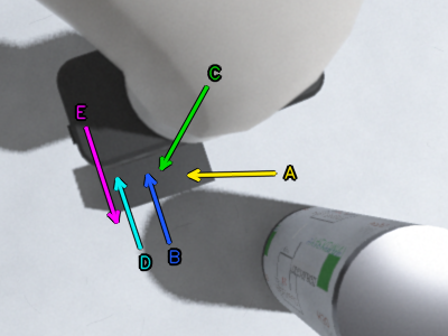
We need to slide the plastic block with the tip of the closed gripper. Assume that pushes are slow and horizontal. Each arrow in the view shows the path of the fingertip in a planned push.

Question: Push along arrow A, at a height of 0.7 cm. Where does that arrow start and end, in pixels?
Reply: From (274, 173) to (189, 175)

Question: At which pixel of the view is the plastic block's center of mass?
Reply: (155, 177)

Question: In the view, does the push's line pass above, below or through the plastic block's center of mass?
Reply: Through it

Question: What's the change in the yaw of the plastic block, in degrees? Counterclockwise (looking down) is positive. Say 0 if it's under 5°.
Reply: 0
